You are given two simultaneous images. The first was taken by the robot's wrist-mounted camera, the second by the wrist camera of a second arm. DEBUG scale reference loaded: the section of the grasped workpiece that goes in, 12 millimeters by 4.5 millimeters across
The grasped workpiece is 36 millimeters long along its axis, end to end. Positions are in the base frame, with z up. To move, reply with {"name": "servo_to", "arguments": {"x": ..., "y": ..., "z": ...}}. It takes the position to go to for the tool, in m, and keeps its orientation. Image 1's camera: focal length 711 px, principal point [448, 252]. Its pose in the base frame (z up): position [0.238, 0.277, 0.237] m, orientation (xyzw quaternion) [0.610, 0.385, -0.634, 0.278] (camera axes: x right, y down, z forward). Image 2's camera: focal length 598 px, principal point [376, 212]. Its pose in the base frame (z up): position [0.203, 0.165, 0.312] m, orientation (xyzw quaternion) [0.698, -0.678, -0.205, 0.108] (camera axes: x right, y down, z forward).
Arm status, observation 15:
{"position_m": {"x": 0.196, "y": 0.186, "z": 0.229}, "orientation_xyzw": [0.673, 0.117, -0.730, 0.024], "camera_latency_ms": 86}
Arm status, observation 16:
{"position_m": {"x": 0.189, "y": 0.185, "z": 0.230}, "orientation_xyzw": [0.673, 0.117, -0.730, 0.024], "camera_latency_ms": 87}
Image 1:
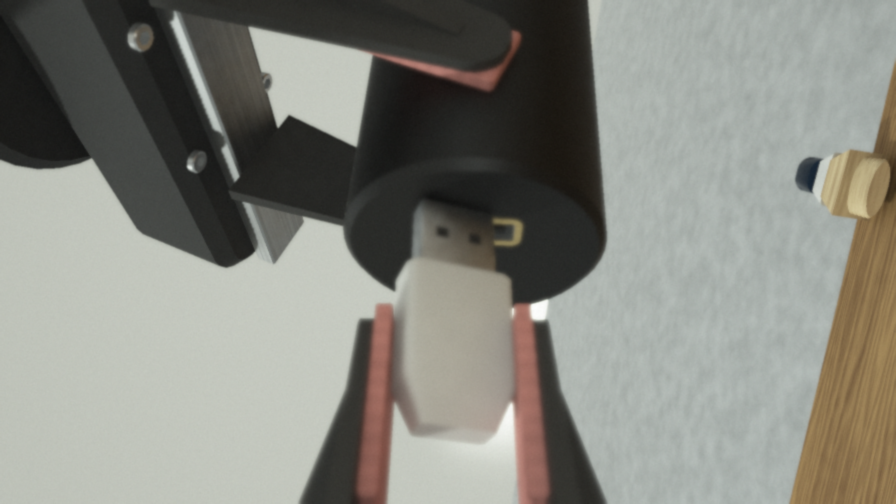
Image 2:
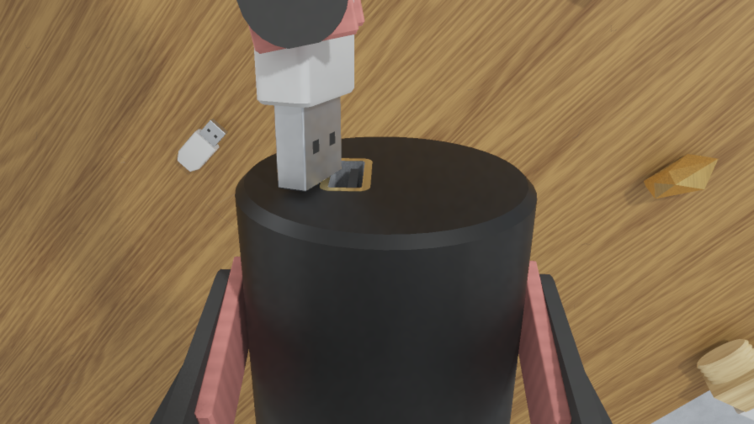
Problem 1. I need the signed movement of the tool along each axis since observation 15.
{"x": -0.007, "y": -0.001, "z": 0.001}

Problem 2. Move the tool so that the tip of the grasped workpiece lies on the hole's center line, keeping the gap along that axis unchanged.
{"name": "servo_to", "arguments": {"x": 0.189, "y": 0.180, "z": 0.226}}
